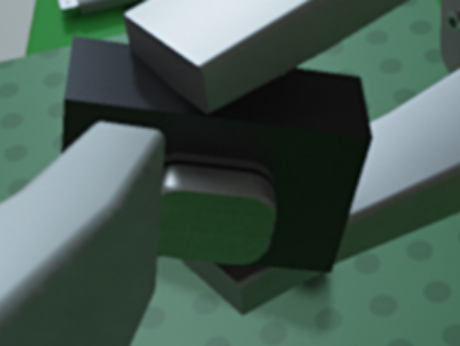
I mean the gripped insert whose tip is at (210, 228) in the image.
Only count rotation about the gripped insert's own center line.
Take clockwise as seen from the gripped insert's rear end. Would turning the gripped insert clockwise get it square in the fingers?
yes
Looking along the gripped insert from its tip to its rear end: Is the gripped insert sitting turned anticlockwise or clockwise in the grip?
clockwise
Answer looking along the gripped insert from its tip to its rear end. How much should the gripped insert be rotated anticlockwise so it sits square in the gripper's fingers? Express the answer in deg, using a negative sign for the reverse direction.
16
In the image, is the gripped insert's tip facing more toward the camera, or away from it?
toward
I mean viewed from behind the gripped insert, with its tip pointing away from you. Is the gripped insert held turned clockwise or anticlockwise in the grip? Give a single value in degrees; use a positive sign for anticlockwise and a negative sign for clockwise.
16
